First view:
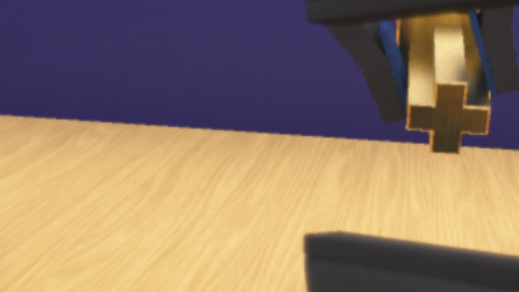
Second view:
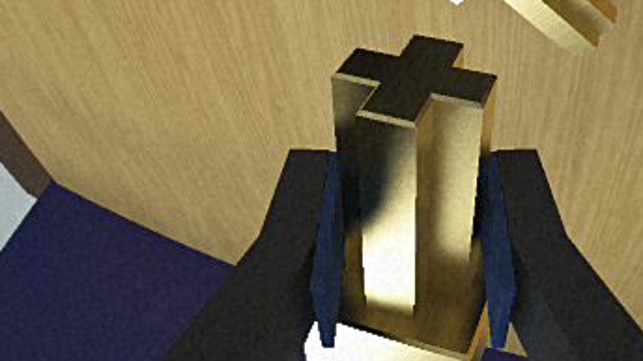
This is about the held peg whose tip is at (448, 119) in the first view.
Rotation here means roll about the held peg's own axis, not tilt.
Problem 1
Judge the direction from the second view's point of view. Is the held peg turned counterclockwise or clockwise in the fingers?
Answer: Clockwise

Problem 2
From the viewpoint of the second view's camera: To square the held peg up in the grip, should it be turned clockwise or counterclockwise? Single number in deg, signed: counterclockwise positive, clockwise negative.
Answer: 20

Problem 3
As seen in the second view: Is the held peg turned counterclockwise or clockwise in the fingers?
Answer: Clockwise

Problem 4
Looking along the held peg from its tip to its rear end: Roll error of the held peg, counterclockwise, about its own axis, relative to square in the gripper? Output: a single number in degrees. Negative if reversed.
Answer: -20
